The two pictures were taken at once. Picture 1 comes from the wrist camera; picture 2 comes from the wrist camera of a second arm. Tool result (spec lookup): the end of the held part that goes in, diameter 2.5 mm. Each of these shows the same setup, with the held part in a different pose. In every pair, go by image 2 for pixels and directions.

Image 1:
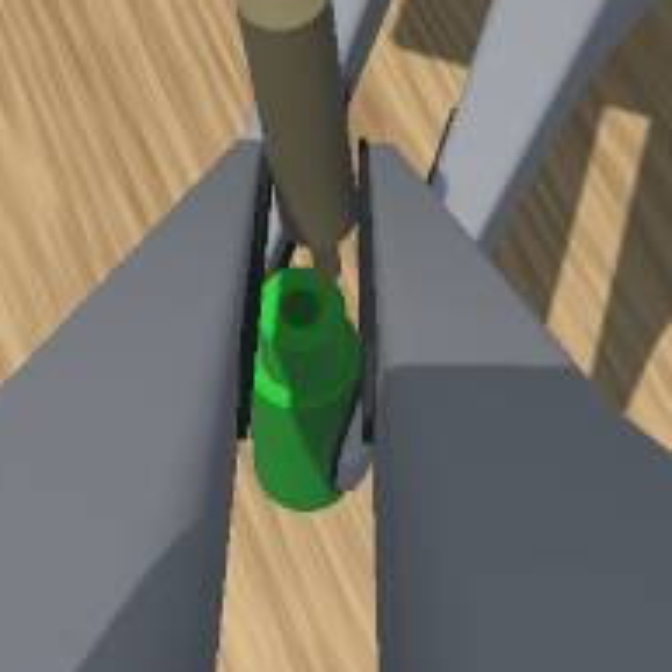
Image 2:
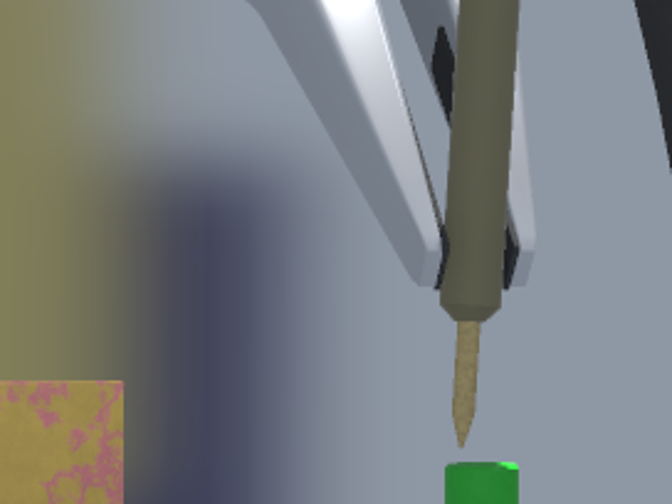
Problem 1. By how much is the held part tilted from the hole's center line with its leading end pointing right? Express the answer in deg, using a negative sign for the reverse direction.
-3.6
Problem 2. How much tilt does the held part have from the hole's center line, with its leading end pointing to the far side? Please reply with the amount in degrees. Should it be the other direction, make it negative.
-0.9
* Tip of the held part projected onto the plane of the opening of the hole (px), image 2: (461, 465)

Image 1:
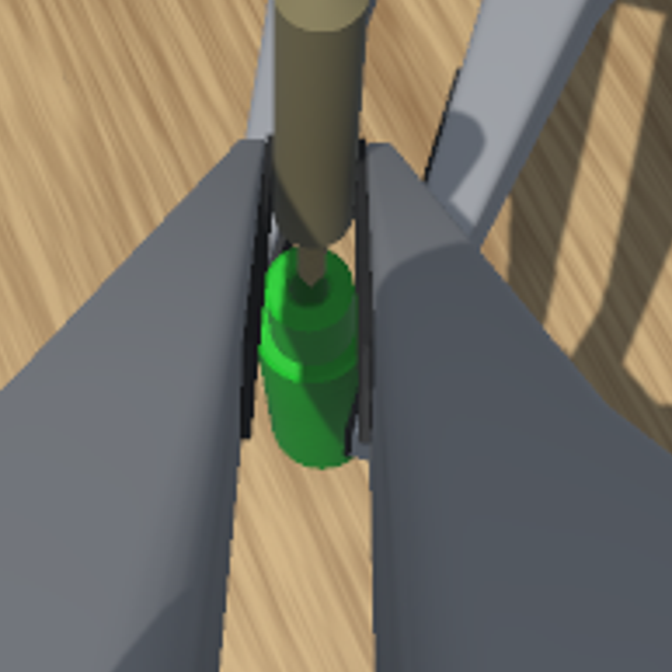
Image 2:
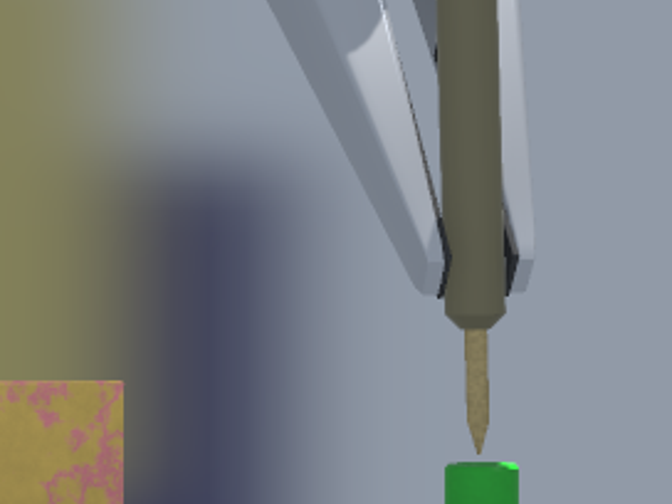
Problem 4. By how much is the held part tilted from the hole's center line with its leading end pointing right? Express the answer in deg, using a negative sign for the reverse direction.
1.6
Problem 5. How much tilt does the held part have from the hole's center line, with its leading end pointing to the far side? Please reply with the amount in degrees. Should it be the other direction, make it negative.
4.3
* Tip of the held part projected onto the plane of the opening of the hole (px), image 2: (479, 464)

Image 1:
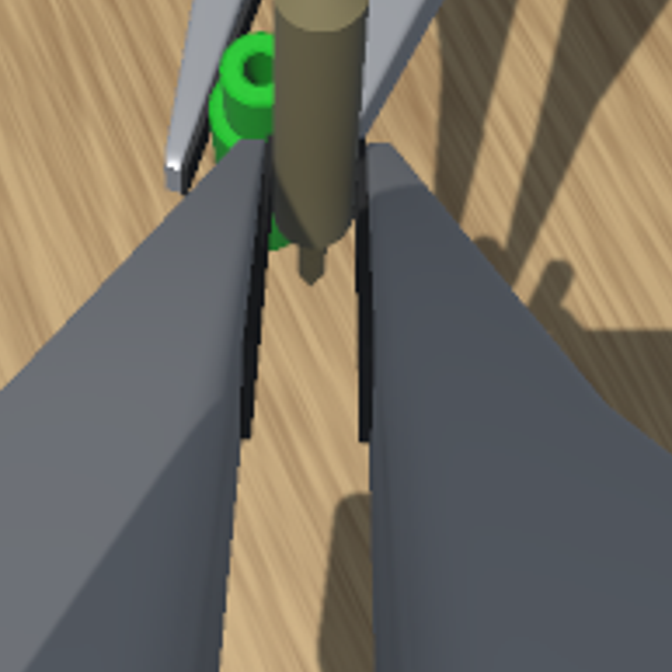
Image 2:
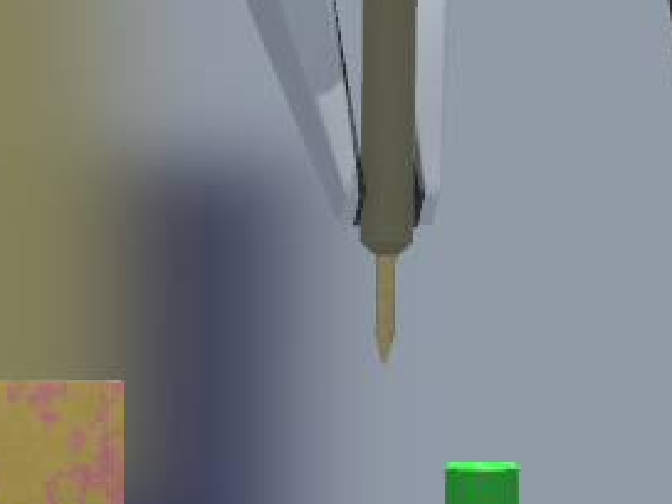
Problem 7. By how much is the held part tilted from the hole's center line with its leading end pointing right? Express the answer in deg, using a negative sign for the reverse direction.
-1.0
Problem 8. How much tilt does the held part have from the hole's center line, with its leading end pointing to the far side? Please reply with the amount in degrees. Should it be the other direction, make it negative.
6.2
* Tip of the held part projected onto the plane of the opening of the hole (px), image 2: (384, 451)
